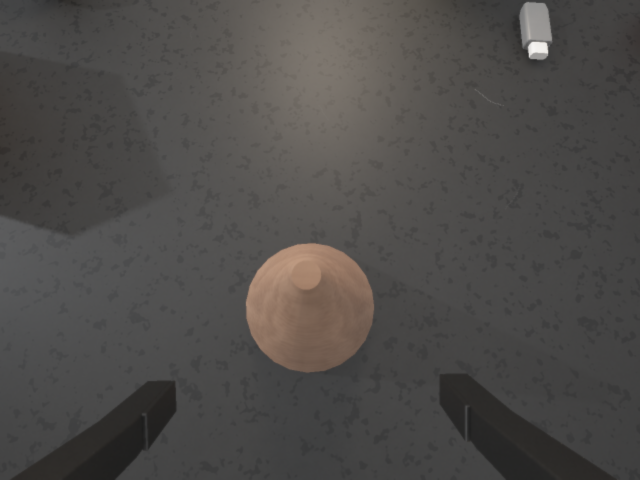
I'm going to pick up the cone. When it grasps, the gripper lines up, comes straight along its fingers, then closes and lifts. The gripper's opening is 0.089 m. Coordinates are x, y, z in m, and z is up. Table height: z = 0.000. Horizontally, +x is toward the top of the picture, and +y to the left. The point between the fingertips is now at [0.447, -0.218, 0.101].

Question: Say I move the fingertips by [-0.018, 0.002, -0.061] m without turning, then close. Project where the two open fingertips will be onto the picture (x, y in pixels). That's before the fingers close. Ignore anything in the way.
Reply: [212, 424] and [398, 419]

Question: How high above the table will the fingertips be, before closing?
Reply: 0.040 m

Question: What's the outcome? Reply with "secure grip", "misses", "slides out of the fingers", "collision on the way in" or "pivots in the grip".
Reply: misses

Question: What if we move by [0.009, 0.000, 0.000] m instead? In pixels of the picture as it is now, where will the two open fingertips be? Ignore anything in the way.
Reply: [179, 366] and [436, 360]

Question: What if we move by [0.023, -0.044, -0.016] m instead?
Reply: [307, 329] and [530, 325]

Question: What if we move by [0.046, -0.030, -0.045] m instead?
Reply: [281, 284] and [462, 281]
